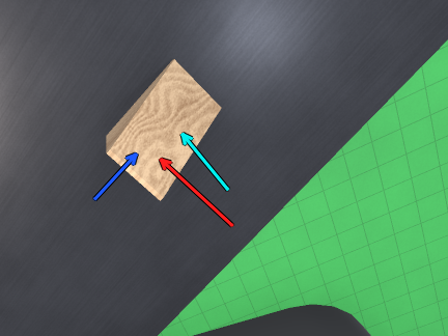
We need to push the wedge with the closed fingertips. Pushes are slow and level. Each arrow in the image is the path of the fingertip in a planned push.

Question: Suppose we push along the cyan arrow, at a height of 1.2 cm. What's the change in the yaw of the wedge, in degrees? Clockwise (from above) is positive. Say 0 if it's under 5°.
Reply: -27
